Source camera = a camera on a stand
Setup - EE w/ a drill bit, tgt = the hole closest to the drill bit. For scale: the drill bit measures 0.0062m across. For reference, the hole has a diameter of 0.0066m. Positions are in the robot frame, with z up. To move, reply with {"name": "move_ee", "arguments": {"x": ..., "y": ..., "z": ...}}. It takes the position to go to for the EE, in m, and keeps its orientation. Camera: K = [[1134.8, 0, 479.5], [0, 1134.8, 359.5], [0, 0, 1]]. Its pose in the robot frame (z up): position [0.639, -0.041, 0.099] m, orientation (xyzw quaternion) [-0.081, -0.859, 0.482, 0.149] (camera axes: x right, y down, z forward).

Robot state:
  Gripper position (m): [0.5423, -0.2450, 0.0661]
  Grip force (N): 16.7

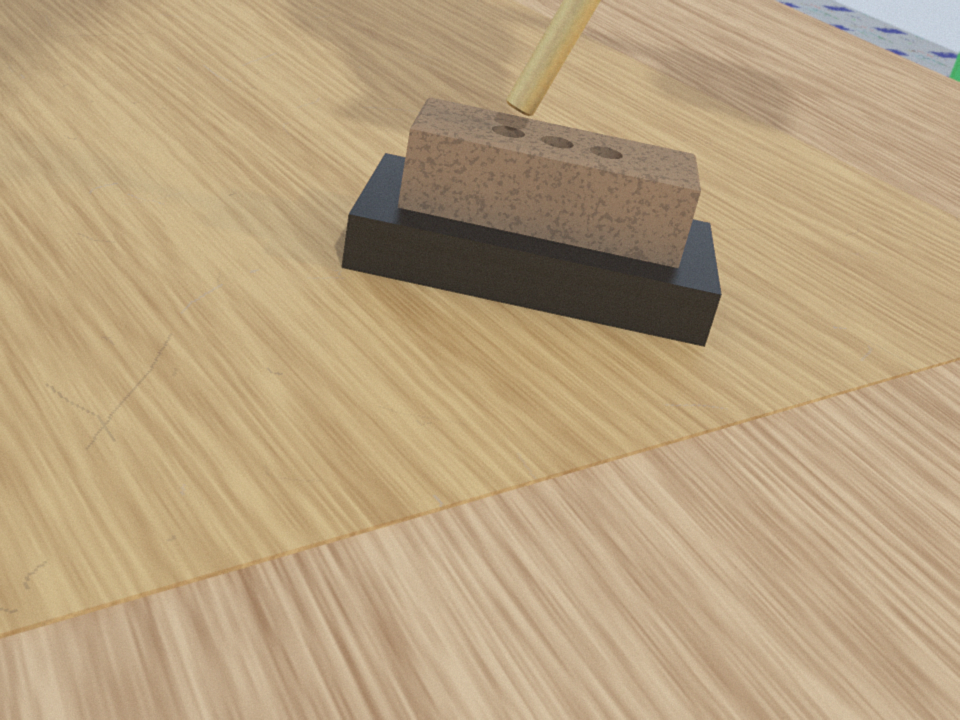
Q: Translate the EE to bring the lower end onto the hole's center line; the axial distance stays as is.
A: {"name": "move_ee", "arguments": {"x": 0.5437, "y": -0.2443, "z": 0.0661}}
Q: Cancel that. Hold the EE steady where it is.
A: {"name": "move_ee", "arguments": {"x": 0.5423, "y": -0.2450, "z": 0.0661}}
